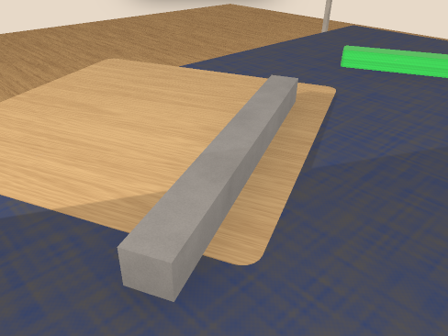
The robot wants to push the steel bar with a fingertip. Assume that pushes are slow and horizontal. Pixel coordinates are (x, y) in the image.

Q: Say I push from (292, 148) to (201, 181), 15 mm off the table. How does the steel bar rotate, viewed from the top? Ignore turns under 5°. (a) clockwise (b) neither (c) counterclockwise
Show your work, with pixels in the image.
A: In the image, it goes mostly left.
The center of mass is at (241, 145). Projected to the push's height, it's at (241, 140).
The push's line passes below the center of mass.
Pushing left, below the center of mass, turns it clockwise.
Answer: a
